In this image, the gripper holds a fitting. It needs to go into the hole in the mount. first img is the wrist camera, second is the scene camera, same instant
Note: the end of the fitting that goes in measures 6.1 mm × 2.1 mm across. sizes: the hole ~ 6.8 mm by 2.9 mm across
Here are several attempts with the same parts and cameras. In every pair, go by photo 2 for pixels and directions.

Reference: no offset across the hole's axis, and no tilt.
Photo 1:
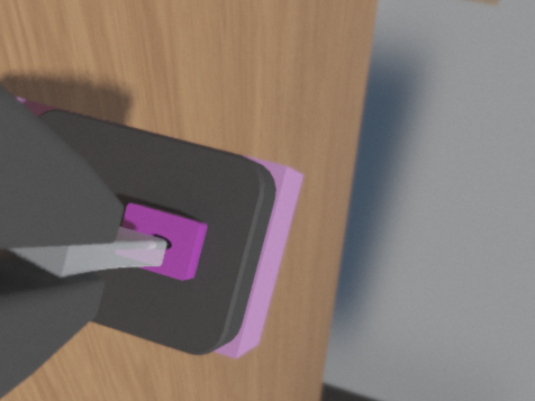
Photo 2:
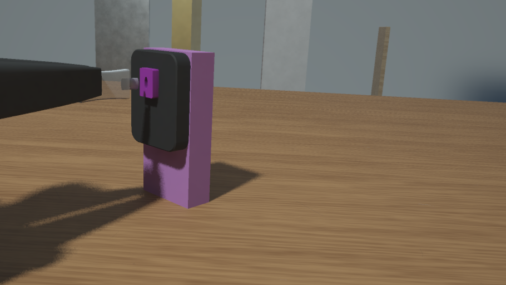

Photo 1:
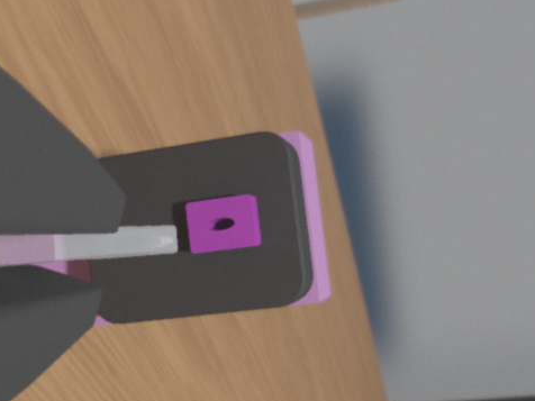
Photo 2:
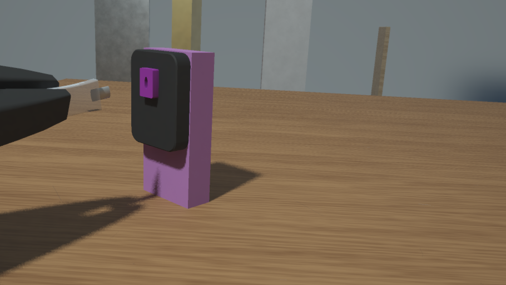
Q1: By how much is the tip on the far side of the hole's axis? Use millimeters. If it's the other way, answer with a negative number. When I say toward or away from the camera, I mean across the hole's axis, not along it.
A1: -3
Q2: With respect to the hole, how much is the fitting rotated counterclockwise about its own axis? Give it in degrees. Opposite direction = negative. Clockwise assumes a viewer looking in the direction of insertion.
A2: -3
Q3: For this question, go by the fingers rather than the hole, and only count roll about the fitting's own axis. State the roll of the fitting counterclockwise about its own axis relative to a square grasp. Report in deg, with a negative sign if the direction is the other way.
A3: 20
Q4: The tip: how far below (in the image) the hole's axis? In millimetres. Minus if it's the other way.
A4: 3
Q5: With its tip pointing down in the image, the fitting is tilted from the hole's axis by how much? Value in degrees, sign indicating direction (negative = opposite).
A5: -8
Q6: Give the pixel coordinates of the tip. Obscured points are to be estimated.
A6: (109, 91)
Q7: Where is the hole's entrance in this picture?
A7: (146, 83)

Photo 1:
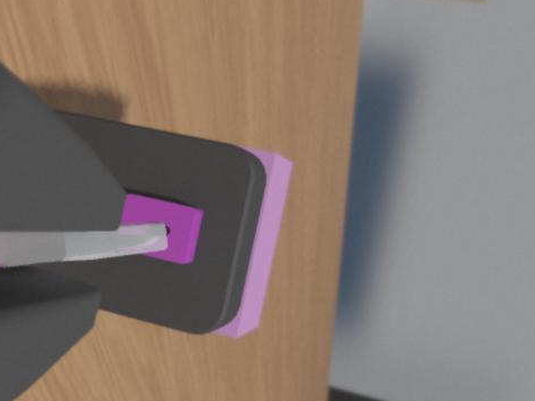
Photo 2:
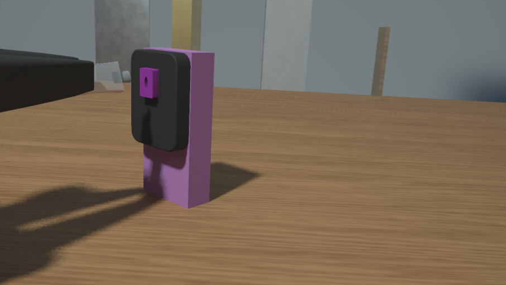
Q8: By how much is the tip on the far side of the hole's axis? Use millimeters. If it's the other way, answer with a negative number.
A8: -2
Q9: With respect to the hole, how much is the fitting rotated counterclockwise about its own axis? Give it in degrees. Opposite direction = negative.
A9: 20
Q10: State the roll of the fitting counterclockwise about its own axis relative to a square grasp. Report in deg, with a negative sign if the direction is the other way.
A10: 22
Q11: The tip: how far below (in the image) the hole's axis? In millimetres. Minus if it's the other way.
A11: -4
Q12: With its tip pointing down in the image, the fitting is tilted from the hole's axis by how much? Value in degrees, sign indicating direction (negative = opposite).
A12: -1
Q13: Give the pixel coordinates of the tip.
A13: (129, 76)
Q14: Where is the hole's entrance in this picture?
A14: (146, 83)

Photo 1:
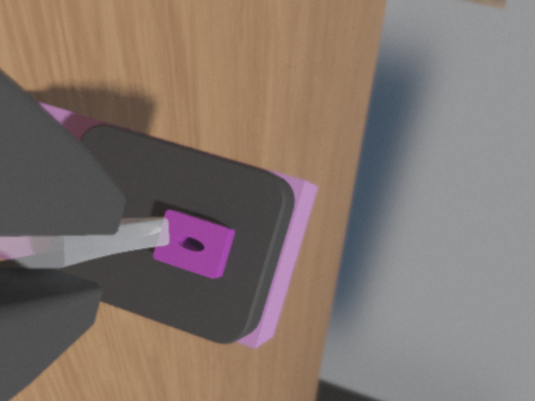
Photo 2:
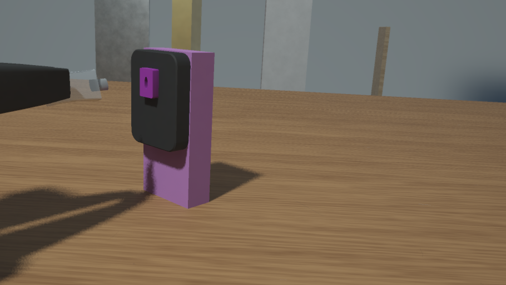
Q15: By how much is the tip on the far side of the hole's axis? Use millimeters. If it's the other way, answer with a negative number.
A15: 3
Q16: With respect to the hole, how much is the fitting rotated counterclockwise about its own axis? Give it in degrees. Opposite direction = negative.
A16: 18
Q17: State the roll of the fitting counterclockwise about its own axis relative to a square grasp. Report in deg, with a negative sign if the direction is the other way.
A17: 16
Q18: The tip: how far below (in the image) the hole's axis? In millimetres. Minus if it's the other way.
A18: 0
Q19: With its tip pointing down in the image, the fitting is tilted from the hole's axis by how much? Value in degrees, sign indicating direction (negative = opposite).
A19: -1
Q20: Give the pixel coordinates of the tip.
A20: (106, 84)
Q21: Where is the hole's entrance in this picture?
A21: (146, 83)

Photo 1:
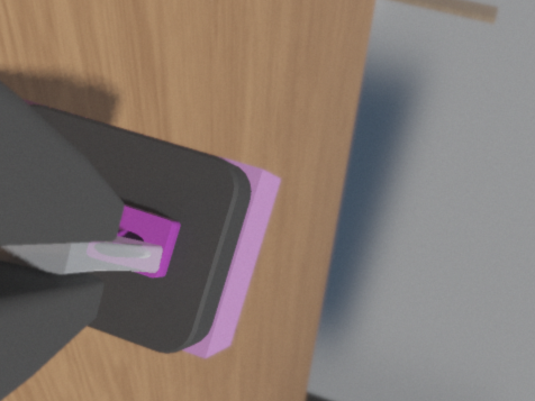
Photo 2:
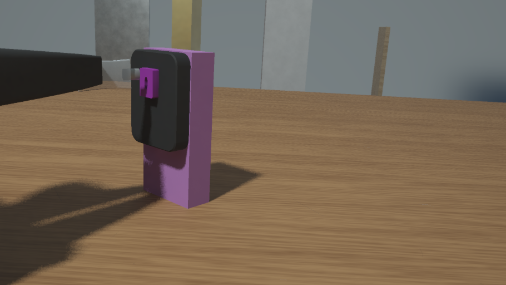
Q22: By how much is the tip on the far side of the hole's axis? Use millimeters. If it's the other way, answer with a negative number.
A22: -2
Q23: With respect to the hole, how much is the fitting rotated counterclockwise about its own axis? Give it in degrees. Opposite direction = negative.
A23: 5
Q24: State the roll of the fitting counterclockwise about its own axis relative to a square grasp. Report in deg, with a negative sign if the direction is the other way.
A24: 4
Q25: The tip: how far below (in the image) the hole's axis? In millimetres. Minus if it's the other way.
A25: -5
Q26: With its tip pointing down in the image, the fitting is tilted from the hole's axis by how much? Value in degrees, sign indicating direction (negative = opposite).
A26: 1
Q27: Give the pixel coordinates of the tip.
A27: (139, 74)
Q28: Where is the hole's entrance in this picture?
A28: (146, 83)
